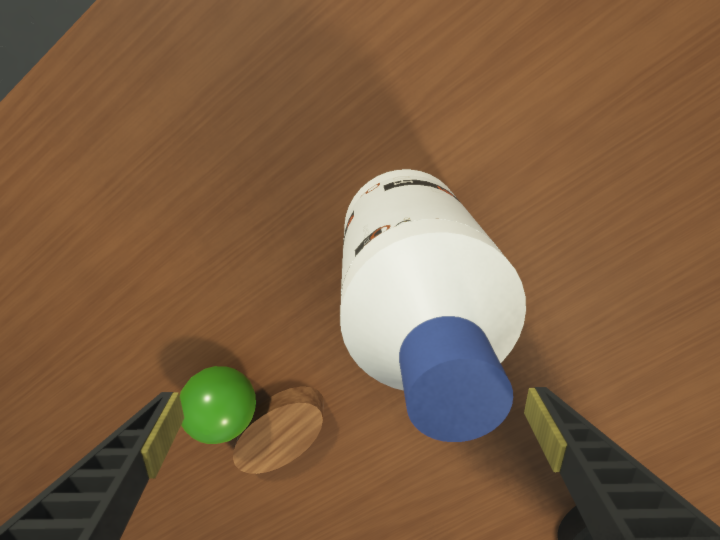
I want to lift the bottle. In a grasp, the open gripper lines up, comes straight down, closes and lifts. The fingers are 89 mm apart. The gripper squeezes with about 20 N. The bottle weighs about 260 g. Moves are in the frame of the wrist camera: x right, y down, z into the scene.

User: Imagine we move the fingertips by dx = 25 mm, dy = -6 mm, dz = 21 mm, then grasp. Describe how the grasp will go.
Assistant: It's held firmly, and lifts cleanly.
